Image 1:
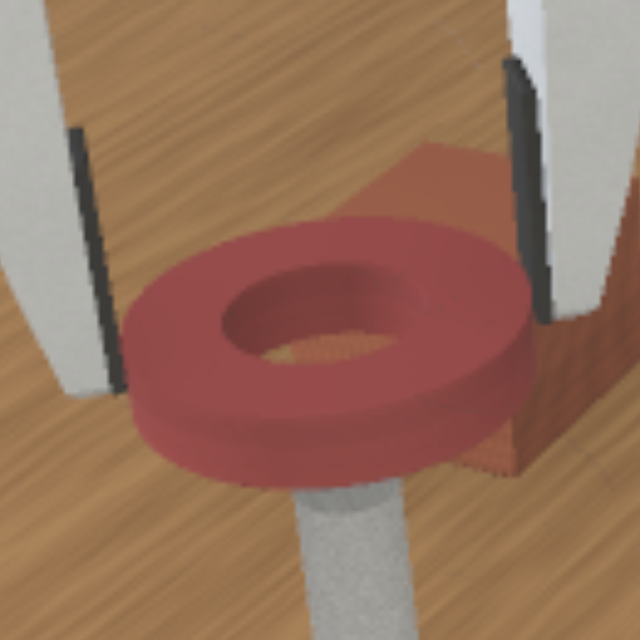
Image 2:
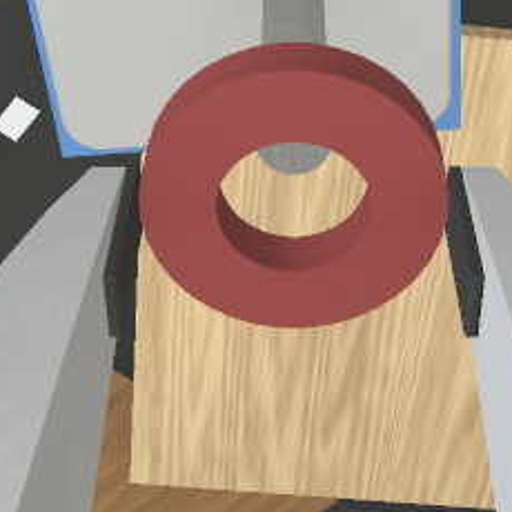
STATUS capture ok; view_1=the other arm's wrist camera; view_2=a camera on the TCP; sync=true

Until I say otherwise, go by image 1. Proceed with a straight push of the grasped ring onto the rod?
Yes. It's lined up and straight, so slide it straight on.
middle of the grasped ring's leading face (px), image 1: (333, 383)
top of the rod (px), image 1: (346, 485)
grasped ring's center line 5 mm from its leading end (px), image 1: (327, 338)
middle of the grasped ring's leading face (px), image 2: (293, 176)
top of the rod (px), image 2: (293, 143)
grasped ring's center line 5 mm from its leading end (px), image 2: (293, 196)
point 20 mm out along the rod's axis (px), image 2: (293, 223)
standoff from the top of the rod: 0.011 m
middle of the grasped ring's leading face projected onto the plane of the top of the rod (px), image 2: (293, 134)
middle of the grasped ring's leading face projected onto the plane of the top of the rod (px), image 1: (345, 478)
